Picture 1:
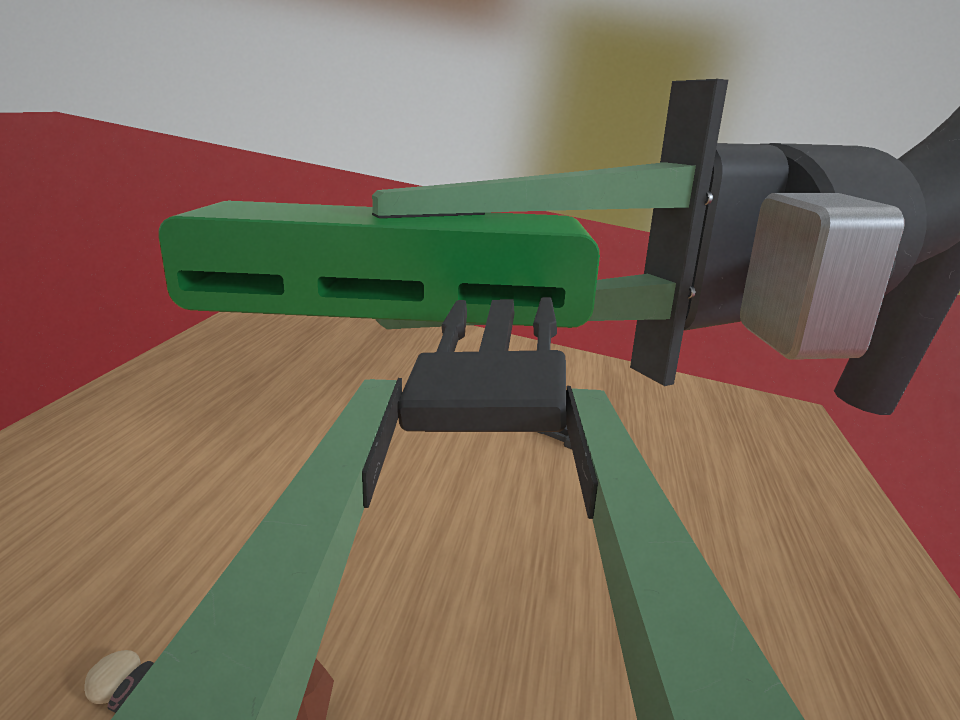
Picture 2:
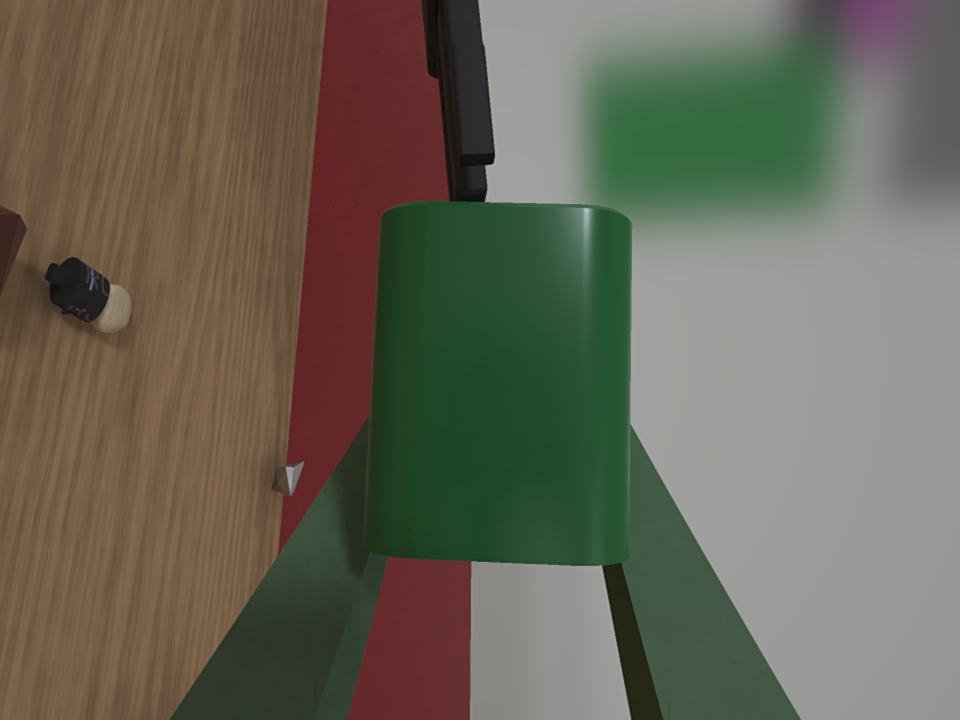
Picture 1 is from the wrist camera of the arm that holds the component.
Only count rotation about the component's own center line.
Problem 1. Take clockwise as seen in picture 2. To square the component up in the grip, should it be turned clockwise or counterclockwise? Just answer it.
Counterclockwise

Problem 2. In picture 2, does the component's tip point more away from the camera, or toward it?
Toward
